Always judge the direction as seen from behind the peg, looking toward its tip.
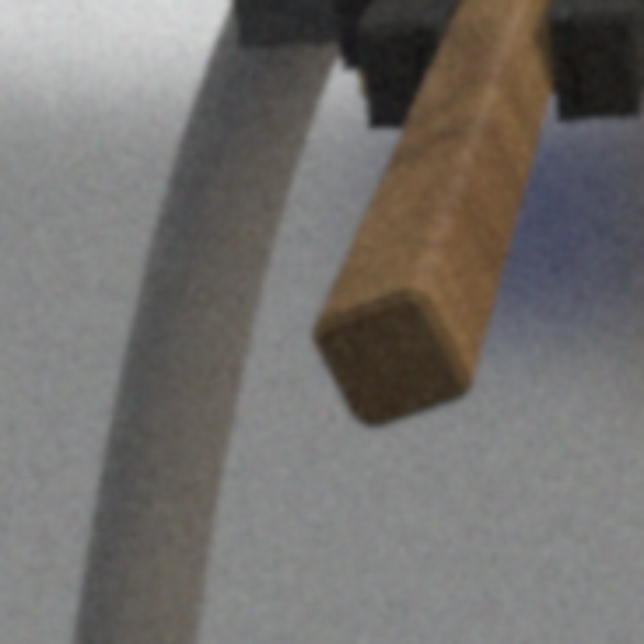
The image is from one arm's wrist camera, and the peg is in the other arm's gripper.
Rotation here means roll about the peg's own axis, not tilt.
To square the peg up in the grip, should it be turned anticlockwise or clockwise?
Anticlockwise
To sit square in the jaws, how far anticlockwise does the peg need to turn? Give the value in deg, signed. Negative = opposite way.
+19
